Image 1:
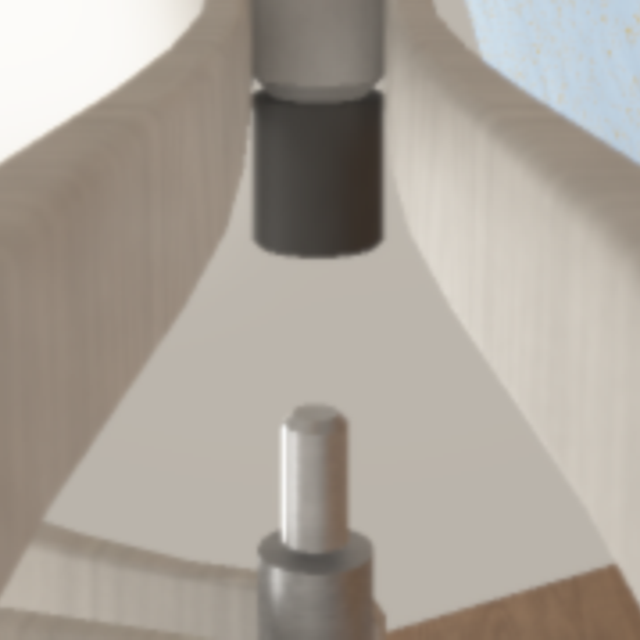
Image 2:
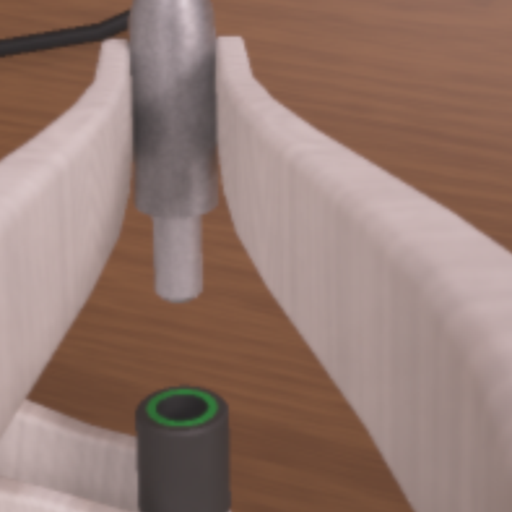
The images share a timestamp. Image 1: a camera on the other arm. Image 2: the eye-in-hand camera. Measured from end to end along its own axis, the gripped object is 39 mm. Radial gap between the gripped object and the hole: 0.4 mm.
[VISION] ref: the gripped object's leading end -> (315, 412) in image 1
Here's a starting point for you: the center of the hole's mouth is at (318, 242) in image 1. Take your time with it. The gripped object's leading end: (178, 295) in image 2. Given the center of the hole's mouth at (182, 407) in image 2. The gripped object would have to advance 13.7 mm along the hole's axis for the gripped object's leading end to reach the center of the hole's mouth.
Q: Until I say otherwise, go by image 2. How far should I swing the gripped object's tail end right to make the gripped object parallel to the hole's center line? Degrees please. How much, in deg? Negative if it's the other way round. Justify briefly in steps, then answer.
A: Tip at (178, 295)
30 mm back along its center line: (172, 36)
If it were straight, that would be at (172, 36)
The difference has a component of 0.3 px right
At about 9.06 px/mm, that's 0.3 / 9.06 = 0.0 mm
Its tail end leans asin(0.0 / 30) = 0° that way
Final answer: 0
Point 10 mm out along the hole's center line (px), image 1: (318, 366)
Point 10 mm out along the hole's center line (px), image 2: (180, 325)
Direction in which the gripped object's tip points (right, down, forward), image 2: [0.02, 0.99, 0.15]
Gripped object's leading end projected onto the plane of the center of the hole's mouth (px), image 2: (181, 408)
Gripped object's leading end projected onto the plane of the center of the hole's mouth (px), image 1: (315, 242)
